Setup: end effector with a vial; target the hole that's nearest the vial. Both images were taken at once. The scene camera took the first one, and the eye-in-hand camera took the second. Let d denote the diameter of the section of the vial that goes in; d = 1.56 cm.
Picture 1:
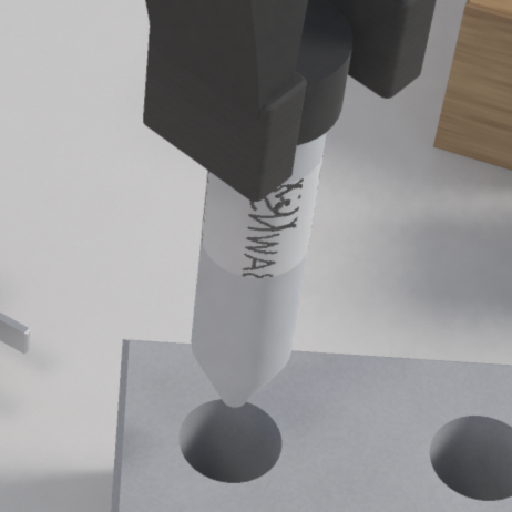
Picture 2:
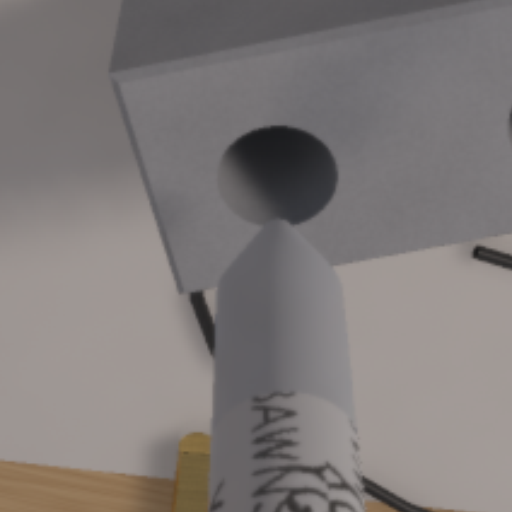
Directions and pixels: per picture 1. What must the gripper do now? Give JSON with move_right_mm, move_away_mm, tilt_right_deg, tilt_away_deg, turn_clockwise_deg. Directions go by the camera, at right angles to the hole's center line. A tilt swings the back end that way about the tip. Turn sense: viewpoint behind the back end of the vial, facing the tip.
{"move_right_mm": 0.3, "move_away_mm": 0.4, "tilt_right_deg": 0, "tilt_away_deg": 0, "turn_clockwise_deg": 0}
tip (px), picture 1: (234, 397)
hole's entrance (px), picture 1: (230, 440)
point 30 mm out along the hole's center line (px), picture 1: (246, 327)
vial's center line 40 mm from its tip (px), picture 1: (255, 233)
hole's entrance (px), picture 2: (277, 177)
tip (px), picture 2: (277, 231)
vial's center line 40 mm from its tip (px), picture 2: (284, 452)
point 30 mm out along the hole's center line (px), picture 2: (283, 314)
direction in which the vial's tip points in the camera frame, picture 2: [-0.03, -0.53, 0.85]
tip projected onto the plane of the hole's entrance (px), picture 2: (275, 180)
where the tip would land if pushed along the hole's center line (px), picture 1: (228, 441)
